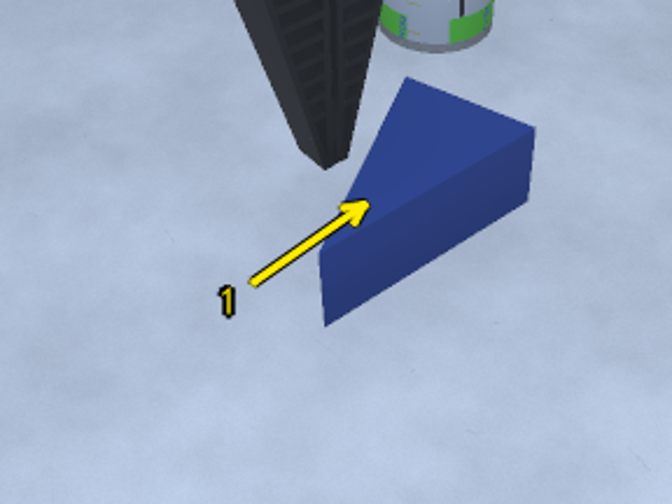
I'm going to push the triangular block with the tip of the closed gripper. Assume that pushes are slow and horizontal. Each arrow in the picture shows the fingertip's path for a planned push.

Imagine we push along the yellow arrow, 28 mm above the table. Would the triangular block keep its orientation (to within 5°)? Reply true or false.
false
